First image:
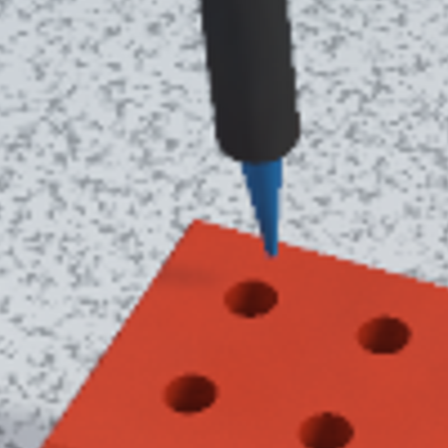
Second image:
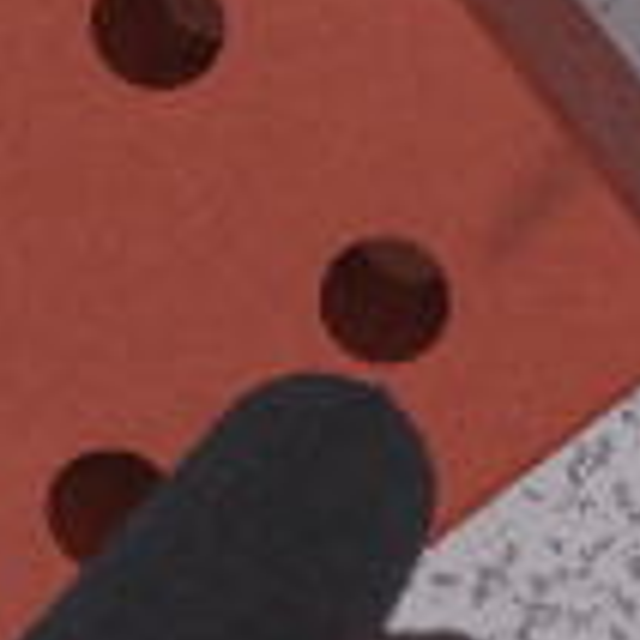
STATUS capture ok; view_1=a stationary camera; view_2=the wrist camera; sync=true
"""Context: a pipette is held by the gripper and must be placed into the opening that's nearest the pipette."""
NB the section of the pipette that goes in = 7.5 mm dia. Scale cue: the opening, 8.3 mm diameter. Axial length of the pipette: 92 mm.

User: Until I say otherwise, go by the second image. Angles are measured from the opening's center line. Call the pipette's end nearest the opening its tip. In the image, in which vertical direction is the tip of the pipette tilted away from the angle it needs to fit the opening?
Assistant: Down

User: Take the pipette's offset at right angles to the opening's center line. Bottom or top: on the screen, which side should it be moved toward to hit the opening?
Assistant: top

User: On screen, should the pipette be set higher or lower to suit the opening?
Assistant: higher

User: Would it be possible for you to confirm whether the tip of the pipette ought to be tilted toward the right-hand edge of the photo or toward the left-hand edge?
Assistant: It ought to be tilted toward the left-hand edge.
